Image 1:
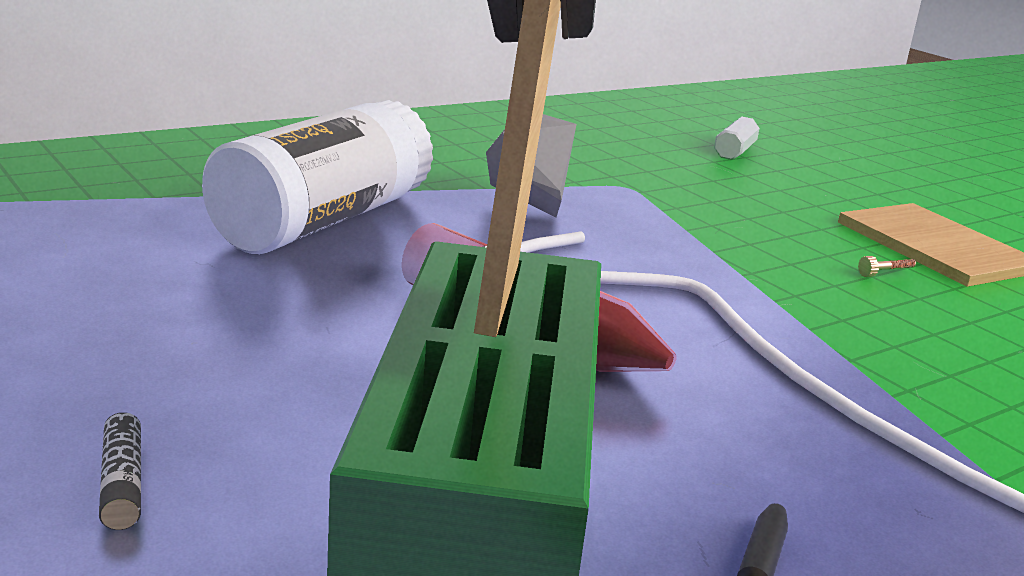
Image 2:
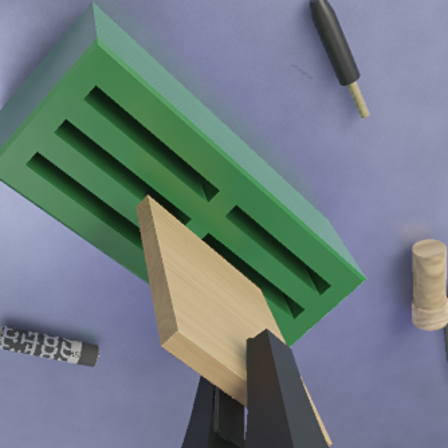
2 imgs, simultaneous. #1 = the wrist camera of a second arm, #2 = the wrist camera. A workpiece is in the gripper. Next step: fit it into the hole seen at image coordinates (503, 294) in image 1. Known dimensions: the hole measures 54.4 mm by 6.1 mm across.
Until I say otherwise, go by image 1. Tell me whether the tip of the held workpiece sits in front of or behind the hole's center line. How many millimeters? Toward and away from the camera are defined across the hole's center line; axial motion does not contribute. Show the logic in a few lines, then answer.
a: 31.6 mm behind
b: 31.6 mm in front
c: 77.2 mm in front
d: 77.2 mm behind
Image 1: tip at x=497, y=296, hole at x=503, y=294
Image 2: tip at x=201, y=250, hole at x=126, y=178
Let g be the gap along the axis, d the offset away from image 1's camera, and s the offset to the right in image 1
s ≈ -1.7 mm
In image 1 it looks -0.9 mm out along the axis: 0.91 g + 0.41 d = -0.9
In image 2 it looks 27.1 mm out along the axis: 0.41 g - 0.65 d - 0.64 s = 27.1
Solving: g = 13.3 mm, d = -31.6 mm
=> b

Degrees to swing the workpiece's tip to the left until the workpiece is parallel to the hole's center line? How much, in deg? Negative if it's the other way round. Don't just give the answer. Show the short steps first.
Tip at x=497, y=296
50 mm back along its center line: x=527, y=110
If it were straight, that would be at x=515, y=112
The difference has a component of 11.8 px to the right
At about 4.06 px/mm, that's 11.8 / 4.06 = 2.9 mm
Its tail end leans asin(2.9 / 50) = 3° that way, so its tip points to the left
=> -3

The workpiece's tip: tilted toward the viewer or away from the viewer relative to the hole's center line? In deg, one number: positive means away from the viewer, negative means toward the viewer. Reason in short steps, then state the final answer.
Tip at x=497, y=296
50 mm back along its center line: x=527, y=110
If it were straight, that would be at x=515, y=112
The difference has a component of 3.2 px away from the viewer
At about 1.07 px/mm, that's 3.2 / 1.07 = 3.0 mm
Its tail end leans asin(3.0 / 50) = 3° that way, so its tip points toward the viewer
=> -3

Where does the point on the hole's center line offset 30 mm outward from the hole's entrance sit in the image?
x=513, y=198

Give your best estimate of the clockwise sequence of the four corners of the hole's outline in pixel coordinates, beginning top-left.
x=503, y=258, x=522, y=260, x=505, y=336, x=482, y=333

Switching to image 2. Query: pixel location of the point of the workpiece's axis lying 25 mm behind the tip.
x=213, y=284

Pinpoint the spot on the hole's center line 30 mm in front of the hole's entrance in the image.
x=133, y=219

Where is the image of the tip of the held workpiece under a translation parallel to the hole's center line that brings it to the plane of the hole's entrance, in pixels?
x=195, y=231

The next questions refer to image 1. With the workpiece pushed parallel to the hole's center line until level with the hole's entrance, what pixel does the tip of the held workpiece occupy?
x=493, y=341

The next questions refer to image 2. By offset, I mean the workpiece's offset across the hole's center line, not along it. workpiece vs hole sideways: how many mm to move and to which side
18.6 mm, left
